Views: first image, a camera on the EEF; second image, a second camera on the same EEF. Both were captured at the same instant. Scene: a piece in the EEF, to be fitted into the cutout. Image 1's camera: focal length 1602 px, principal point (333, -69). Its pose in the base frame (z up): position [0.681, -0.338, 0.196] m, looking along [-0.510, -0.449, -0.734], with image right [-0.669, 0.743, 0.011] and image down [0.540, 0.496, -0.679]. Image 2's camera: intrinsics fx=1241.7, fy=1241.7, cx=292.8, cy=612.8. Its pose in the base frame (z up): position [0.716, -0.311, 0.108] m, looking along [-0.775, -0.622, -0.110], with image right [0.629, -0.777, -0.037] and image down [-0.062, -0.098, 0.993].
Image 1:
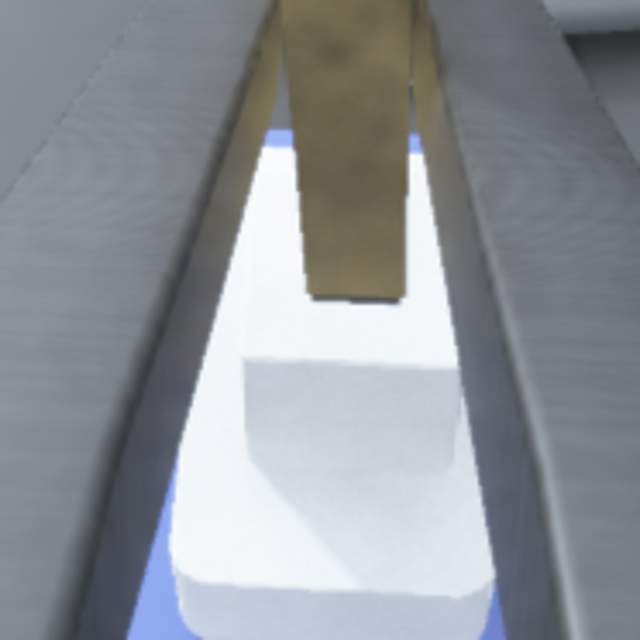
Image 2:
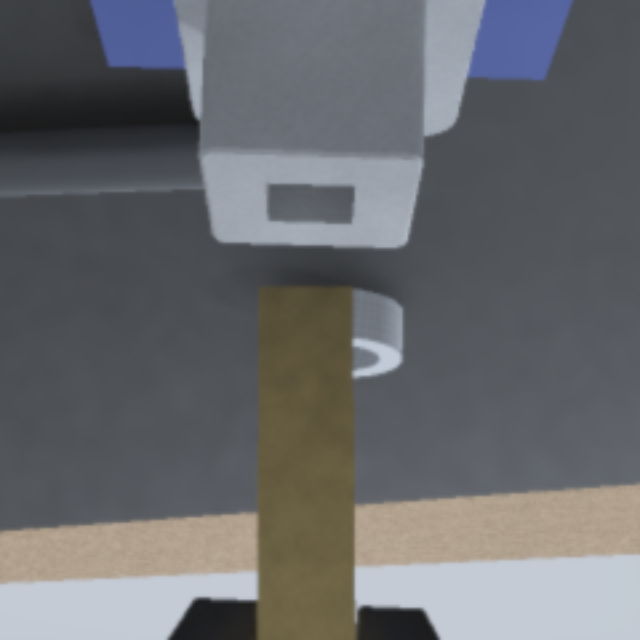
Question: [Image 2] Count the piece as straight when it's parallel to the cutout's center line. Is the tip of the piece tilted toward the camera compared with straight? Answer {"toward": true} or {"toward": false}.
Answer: {"toward": false}

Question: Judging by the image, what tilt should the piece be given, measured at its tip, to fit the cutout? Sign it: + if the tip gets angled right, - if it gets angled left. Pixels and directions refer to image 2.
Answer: 2.1°

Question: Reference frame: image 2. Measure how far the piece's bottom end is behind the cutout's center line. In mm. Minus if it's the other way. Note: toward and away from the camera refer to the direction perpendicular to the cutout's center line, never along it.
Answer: -7.4
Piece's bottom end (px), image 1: (357, 251)
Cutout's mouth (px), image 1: (357, 263)
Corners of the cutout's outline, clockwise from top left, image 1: (313, 221), (404, 225), (403, 306), (308, 301)
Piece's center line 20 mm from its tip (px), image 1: (354, 137)
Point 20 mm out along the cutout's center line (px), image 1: (361, 155)
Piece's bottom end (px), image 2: (305, 304)
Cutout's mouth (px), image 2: (310, 204)
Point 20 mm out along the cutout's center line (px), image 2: (303, 376)
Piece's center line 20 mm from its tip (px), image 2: (305, 488)
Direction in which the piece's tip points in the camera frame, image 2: [0.00, -0.99, 0.15]
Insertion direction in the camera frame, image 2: [0.04, -0.99, 0.11]
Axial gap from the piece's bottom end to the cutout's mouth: 14.5 mm
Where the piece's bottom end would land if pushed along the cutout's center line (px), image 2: (310, 173)
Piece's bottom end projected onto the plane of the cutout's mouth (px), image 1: (354, 325)

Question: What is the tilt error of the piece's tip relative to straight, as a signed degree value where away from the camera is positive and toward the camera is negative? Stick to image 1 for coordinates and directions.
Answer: +2.1°

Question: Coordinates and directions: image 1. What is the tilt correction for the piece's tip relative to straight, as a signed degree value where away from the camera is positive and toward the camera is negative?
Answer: -2.1°
